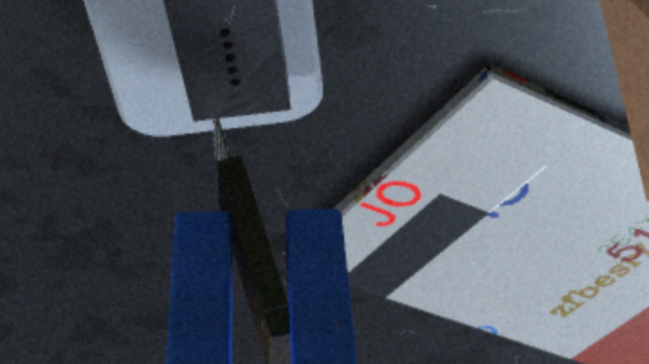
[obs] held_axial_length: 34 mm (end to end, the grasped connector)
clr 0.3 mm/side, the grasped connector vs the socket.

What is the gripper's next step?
Tilt the grasped connector's tail end 13 degrees left and 13 degrees towards the camera, pivoting on its tip. Turn it 6 degrees counterclockwise, as seen from its tail end. Shift the grasped connector 2 mm right and 15 mm towards the camera. Then push it straight in.
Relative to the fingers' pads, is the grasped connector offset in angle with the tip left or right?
Left
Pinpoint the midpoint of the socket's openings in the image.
[230, 58]
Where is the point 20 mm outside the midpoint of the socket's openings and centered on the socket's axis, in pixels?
[235, 169]
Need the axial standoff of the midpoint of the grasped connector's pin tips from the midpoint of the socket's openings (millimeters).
1
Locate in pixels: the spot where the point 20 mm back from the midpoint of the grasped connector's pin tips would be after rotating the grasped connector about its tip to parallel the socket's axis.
[220, 247]
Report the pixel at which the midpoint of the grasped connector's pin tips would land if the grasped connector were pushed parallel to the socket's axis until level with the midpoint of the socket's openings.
[216, 129]
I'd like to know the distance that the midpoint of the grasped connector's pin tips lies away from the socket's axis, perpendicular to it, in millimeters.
15
